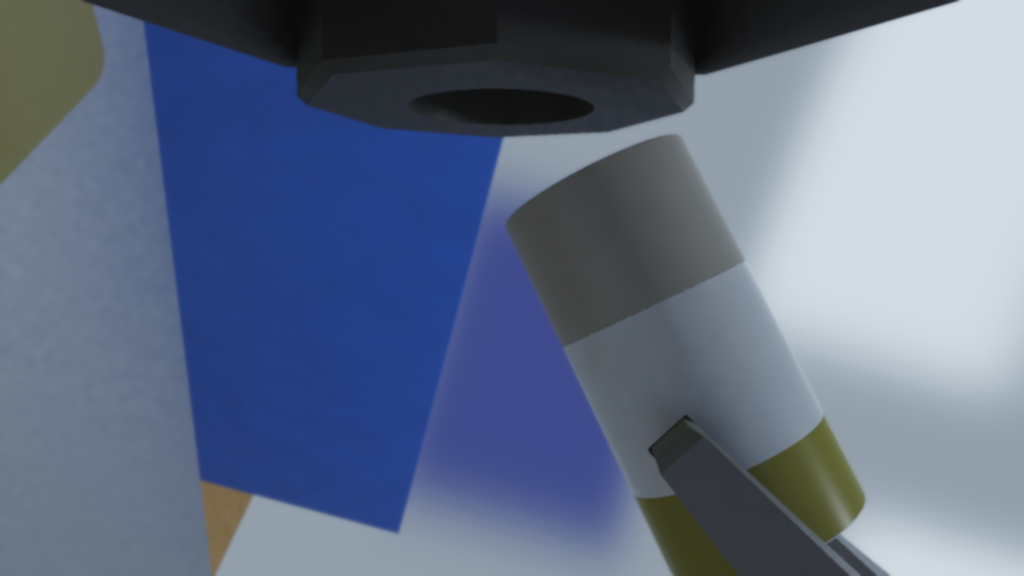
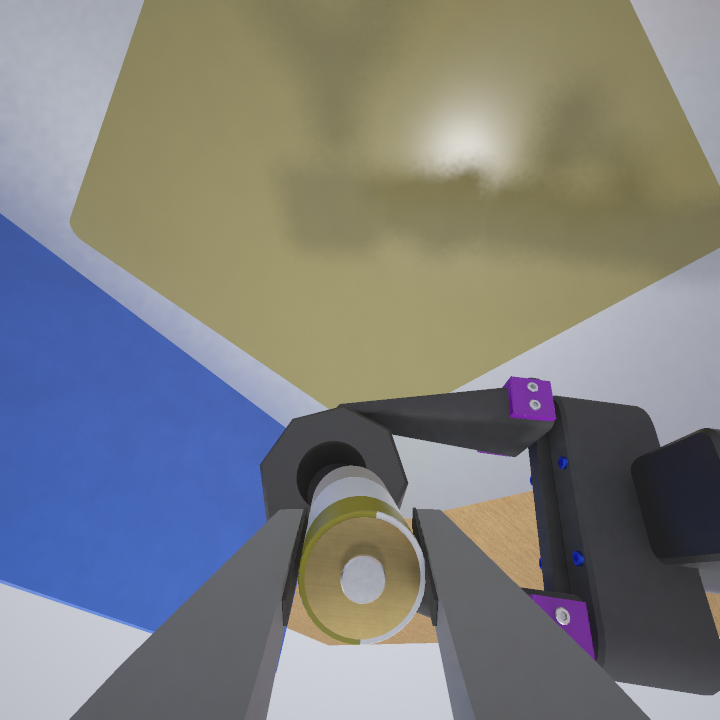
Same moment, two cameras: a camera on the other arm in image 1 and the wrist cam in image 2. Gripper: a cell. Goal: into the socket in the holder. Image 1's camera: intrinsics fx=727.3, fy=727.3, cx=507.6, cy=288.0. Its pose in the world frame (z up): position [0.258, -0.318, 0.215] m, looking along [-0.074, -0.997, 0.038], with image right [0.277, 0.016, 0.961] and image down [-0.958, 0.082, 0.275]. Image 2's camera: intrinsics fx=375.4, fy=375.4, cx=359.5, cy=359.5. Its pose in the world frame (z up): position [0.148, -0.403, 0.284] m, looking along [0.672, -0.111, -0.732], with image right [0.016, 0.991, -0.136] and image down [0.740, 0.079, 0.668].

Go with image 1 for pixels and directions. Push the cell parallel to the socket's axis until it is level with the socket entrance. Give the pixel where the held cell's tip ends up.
(593, 96)

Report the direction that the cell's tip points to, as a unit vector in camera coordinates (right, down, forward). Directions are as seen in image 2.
[-0.07, 0.10, 0.99]

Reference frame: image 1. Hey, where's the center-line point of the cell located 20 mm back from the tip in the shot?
(658, 318)

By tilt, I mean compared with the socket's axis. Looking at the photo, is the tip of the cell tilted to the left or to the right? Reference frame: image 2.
To the left.

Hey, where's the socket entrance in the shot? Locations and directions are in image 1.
(501, 108)

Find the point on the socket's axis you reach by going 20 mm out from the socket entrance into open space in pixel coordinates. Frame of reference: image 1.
(499, 246)

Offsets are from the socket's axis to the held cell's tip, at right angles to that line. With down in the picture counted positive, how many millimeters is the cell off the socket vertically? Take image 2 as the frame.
13.2 mm

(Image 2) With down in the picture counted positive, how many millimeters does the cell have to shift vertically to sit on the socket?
-13.2 mm

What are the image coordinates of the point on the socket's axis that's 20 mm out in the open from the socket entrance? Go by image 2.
(326, 458)

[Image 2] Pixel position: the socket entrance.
(331, 474)

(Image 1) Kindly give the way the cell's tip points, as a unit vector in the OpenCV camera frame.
[-0.43, -0.90, 0.09]

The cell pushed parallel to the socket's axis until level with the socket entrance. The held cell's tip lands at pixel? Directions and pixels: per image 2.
(352, 511)

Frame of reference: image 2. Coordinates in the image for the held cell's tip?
(350, 505)

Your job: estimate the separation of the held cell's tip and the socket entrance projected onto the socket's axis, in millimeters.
11.4

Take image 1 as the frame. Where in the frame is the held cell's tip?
(591, 182)

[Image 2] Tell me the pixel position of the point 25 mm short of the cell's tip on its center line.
(355, 532)

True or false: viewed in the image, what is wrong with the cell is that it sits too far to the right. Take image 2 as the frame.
True

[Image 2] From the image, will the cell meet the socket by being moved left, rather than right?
Yes

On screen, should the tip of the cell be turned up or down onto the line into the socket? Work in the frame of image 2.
down

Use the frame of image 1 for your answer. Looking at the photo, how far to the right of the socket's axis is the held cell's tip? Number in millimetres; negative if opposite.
12.7

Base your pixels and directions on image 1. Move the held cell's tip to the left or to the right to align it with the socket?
Left
